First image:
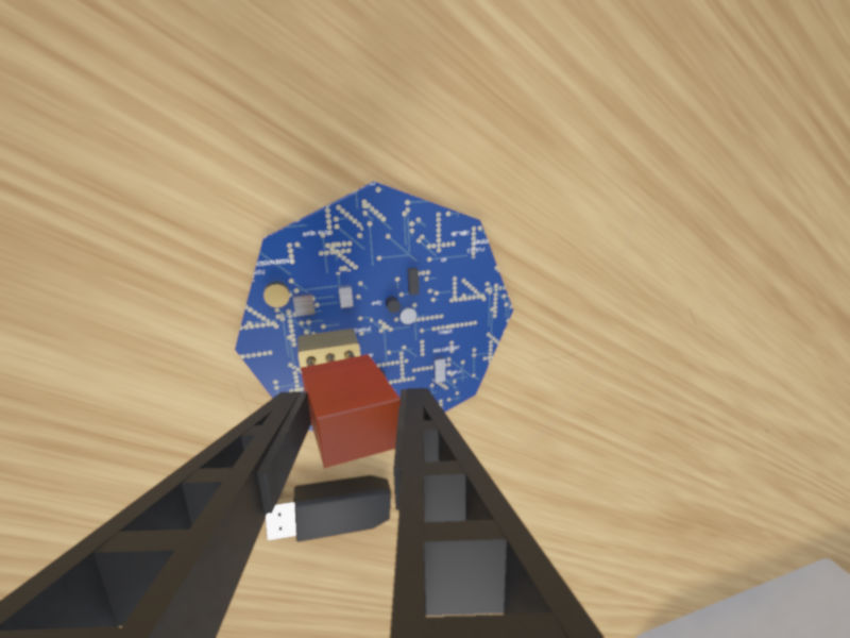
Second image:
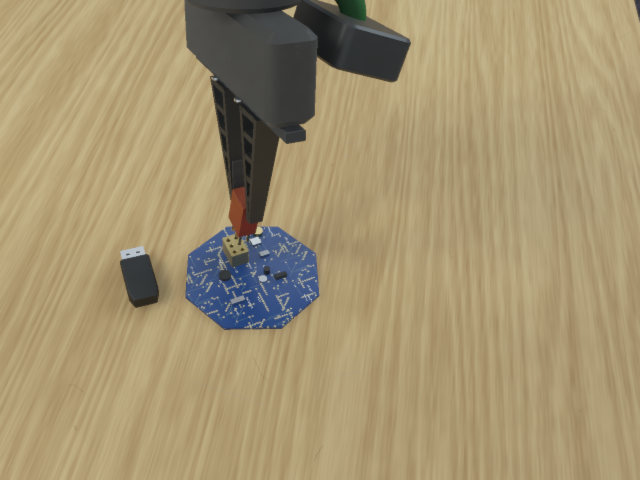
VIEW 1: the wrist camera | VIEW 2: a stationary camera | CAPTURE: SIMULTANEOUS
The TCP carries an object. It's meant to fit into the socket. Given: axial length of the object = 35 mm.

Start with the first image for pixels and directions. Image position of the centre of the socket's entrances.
[331, 365]
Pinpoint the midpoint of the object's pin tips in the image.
[330, 366]
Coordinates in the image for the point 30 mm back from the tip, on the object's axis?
[357, 422]
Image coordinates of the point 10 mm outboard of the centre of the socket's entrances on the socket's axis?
[334, 384]
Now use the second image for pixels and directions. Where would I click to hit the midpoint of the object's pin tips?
[240, 235]
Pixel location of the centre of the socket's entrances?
[235, 244]
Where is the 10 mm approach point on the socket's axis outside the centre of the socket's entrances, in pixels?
[235, 233]
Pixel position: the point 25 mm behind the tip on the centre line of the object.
[245, 208]
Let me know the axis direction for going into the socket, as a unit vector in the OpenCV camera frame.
[-0.05, 0.68, 0.73]
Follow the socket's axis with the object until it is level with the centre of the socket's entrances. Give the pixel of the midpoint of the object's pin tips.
[240, 242]
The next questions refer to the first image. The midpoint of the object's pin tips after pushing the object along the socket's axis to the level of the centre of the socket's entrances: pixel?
[328, 355]
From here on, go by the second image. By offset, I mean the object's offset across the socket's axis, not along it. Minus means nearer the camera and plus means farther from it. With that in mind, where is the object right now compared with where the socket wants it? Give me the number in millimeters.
+1.5 mm
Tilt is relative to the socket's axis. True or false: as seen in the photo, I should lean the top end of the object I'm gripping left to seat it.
True
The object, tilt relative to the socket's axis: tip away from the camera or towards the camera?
Away
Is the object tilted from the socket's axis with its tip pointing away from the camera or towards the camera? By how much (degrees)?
Away, 3 degrees
